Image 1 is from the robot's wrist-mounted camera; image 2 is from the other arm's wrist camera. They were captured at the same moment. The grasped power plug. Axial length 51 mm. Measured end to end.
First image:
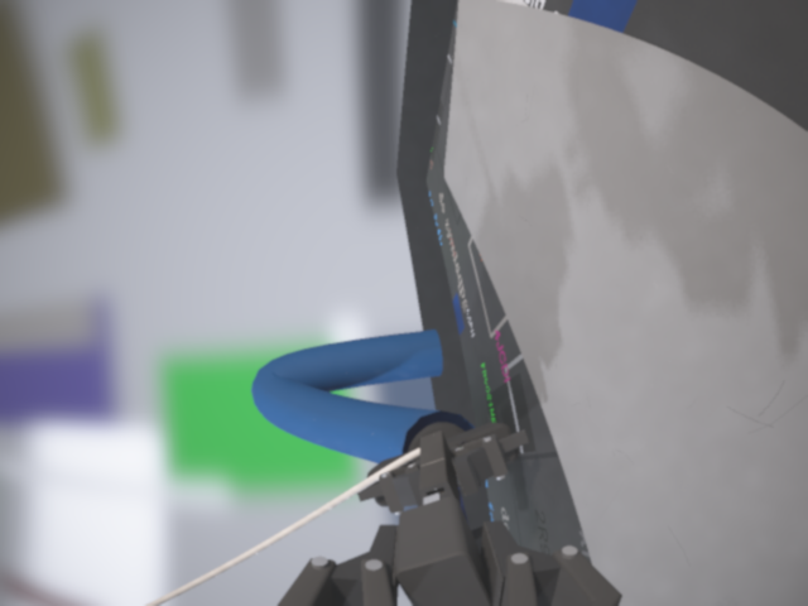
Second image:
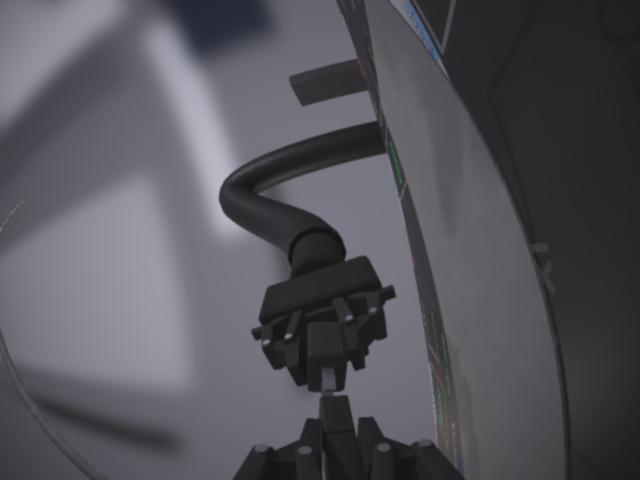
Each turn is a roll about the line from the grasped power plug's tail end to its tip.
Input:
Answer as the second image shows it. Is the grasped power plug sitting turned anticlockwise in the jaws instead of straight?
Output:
no
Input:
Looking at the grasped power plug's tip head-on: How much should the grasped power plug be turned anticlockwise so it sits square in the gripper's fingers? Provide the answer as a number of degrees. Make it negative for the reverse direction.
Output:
21
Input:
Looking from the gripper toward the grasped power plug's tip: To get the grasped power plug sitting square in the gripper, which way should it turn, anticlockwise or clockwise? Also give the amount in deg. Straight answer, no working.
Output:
clockwise, 21°
